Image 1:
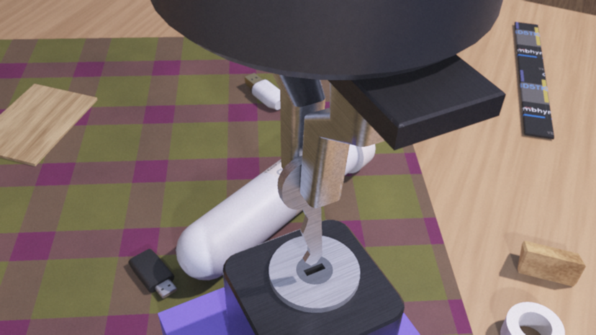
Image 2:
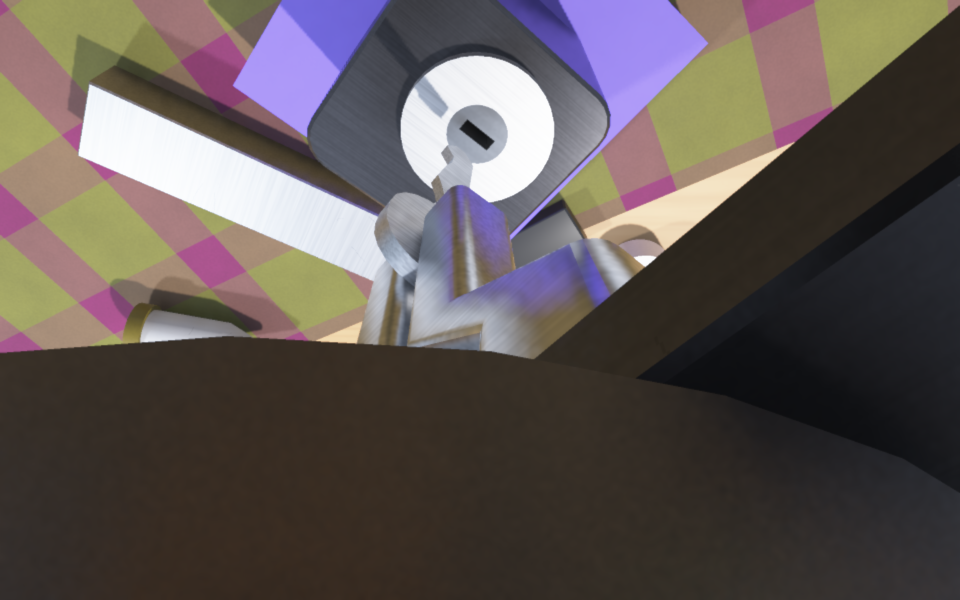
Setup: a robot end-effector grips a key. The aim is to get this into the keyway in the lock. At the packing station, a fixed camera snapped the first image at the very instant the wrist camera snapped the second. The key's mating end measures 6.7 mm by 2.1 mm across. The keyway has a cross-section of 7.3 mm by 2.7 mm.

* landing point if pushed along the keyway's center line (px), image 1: (311, 277)
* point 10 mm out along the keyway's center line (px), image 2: (476, 155)
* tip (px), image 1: (312, 262)
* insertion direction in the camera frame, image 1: [-0.03, 0.74, 0.68]

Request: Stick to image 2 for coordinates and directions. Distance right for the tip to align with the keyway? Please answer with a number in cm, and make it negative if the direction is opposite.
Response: 0.36

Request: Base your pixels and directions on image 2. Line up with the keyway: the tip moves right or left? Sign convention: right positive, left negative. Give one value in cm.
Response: 0.36
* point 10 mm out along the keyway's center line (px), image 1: (315, 250)

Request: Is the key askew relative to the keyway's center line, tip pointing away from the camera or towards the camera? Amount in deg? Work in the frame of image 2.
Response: away, 3.2°
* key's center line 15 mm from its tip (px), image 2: (450, 184)
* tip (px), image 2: (457, 153)

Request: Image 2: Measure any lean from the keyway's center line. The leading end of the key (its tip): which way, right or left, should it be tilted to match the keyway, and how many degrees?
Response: Left, 2.5°
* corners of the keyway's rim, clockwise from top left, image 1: (303, 270), (321, 263), (325, 268), (306, 276)
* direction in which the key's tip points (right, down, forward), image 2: [0.05, -0.56, 0.83]
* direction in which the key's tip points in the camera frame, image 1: [0.04, 0.73, 0.69]
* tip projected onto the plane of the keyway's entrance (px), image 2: (459, 136)
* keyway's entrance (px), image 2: (477, 135)
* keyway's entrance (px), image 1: (314, 269)

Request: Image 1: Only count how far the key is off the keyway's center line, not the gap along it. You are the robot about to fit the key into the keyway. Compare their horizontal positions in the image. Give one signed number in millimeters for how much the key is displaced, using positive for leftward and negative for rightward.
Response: +0.9 mm

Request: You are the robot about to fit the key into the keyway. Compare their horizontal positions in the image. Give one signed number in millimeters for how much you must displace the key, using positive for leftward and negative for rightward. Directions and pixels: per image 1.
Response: -0.9 mm

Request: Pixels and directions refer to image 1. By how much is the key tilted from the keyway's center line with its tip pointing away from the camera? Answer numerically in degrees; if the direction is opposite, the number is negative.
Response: 1.0
